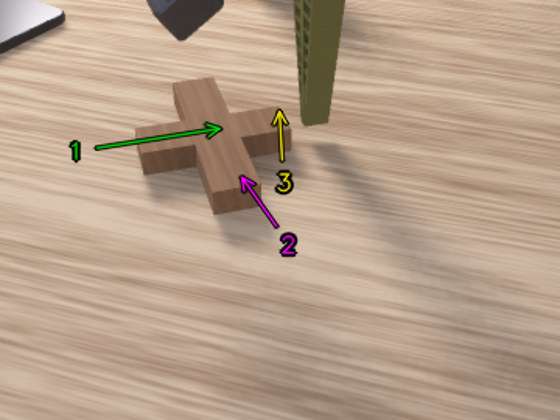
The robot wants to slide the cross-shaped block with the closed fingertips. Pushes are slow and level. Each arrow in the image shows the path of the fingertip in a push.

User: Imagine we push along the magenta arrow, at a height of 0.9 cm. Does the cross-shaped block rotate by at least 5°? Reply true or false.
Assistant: false
